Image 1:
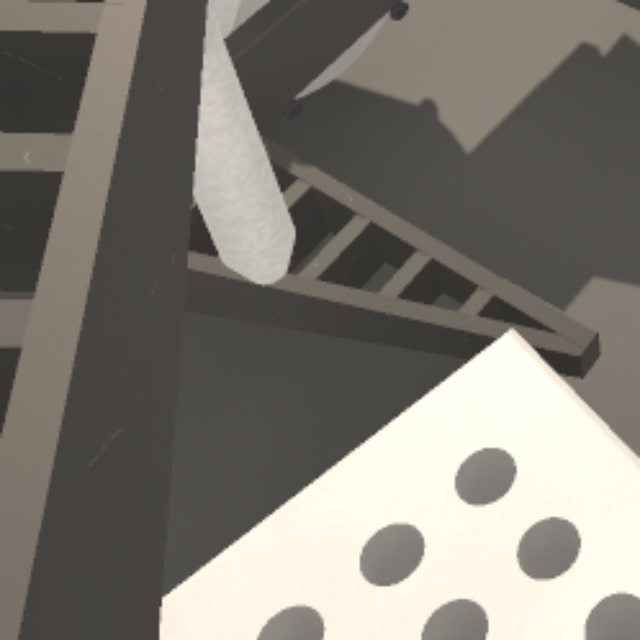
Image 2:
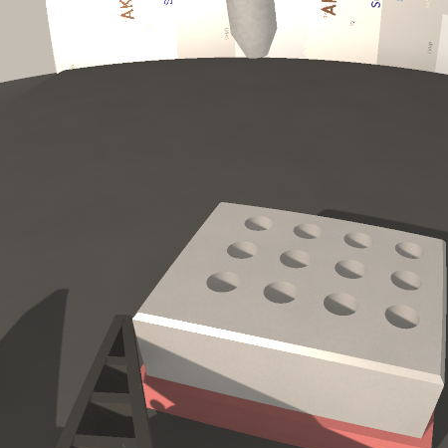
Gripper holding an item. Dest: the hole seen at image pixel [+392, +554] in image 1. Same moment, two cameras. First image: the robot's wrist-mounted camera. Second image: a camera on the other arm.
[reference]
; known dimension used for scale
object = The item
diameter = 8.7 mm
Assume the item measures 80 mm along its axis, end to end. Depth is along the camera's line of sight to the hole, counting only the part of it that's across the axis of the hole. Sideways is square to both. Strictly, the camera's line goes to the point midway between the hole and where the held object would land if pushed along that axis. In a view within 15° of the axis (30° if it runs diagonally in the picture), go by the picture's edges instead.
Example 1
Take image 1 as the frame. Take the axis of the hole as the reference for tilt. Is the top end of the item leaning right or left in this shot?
Right.
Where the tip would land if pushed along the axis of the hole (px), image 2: (258, 307)
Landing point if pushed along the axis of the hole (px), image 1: (387, 501)
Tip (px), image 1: (269, 271)
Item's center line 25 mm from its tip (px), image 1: (210, 125)
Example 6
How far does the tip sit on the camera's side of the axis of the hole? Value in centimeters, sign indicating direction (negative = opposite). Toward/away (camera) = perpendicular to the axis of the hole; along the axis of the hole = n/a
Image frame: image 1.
-0.82
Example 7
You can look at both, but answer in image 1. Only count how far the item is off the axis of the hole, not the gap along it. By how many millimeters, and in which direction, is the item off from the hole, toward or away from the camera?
8.2 mm away from the camera
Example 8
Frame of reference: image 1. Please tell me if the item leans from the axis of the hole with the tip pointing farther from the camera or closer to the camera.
Closer
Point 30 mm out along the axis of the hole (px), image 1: (342, 461)
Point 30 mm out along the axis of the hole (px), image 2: (283, 193)
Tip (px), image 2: (257, 55)
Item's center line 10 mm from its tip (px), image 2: (250, 6)
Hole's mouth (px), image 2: (280, 292)
